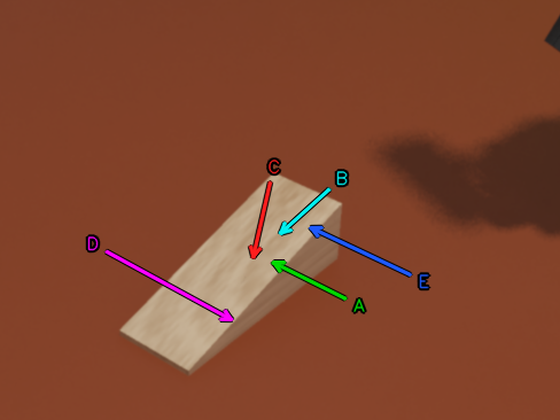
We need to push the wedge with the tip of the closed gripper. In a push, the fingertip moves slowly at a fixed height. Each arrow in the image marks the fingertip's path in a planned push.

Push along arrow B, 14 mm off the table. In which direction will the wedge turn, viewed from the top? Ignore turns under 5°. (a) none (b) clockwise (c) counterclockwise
a
